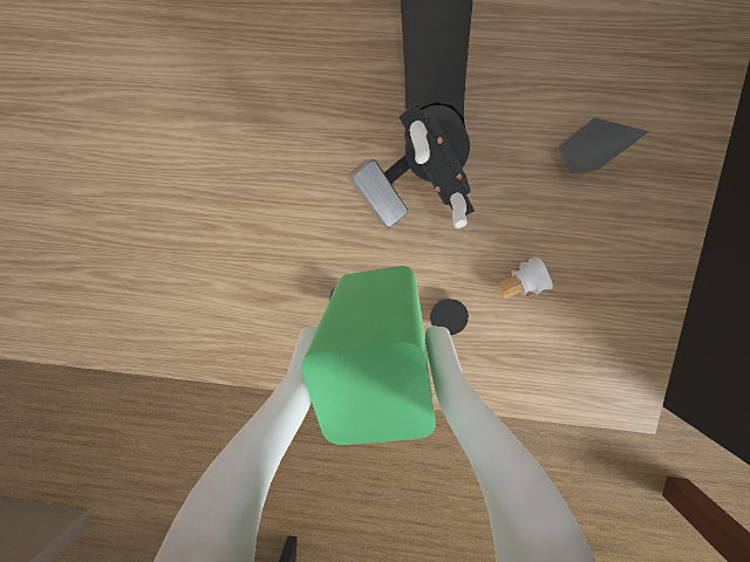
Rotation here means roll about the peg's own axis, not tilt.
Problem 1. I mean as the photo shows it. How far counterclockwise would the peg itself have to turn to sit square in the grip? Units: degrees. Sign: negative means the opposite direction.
-11
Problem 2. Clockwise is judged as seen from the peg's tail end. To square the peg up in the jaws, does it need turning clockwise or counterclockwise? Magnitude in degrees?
Clockwise, 11°
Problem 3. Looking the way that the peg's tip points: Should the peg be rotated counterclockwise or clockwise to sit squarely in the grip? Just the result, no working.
Clockwise
